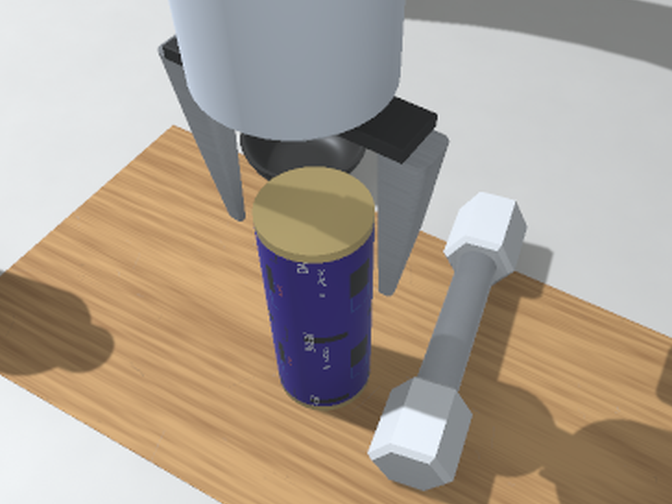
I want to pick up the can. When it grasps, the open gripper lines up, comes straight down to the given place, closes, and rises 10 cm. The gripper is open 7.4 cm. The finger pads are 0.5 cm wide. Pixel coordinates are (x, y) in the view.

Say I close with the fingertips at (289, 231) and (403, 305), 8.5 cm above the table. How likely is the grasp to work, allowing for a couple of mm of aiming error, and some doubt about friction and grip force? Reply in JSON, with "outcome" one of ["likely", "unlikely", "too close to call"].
{"outcome": "too close to call"}
